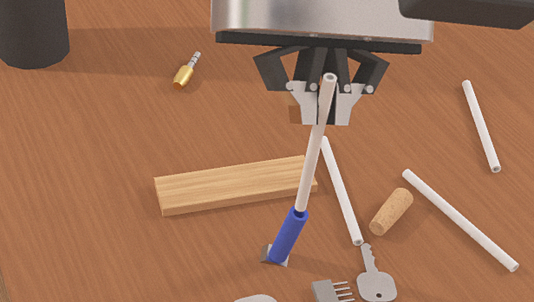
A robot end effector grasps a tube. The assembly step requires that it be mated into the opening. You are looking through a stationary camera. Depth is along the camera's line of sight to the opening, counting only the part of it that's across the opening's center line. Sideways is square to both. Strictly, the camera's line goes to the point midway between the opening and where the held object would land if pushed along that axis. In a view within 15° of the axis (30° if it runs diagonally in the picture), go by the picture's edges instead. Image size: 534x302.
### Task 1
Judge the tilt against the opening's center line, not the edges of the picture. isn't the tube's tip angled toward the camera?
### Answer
no

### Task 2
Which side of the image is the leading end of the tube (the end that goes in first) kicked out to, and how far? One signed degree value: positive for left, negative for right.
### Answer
-9°

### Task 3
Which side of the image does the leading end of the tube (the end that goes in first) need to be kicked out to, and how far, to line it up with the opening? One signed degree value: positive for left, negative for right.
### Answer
9°

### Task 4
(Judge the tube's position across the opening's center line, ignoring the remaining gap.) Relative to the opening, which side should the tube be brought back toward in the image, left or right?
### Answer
Right
